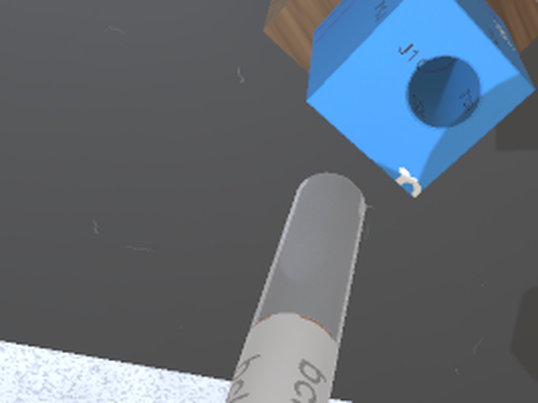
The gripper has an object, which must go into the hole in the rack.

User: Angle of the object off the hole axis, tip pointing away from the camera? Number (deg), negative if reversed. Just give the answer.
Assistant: 1
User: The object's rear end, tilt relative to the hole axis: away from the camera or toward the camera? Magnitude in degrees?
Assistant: toward, 1°
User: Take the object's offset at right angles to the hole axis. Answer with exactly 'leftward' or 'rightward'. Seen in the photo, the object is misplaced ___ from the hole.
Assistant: leftward
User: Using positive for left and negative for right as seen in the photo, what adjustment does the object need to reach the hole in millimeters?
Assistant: -27.4 mm
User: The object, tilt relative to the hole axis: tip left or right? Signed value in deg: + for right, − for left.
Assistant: 6
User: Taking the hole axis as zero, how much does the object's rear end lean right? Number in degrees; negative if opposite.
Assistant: -6
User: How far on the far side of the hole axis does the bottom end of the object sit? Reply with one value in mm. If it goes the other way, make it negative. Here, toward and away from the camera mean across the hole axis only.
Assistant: 18.1
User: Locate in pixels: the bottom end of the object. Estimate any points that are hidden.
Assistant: [330, 202]
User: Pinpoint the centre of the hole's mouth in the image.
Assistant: [444, 94]
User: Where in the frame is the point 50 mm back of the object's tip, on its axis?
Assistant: [294, 339]
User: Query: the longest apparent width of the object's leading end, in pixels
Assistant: 64 px
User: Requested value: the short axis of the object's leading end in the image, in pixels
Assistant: 55 px
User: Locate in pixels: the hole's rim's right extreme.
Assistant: [481, 91]
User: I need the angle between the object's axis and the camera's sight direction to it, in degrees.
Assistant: 29°
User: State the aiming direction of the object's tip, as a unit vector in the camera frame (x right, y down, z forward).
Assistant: [0.05, -0.62, 0.78]
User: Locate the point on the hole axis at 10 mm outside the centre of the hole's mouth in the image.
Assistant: [448, 112]
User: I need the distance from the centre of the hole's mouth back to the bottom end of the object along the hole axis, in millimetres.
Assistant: 12.3 mm
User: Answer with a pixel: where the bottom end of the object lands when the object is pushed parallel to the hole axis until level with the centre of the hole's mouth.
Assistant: [331, 177]
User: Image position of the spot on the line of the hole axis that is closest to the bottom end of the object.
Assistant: [449, 116]
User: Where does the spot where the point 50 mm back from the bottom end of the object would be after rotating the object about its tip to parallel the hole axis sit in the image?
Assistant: [325, 341]
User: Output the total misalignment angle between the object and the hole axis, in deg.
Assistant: 6°
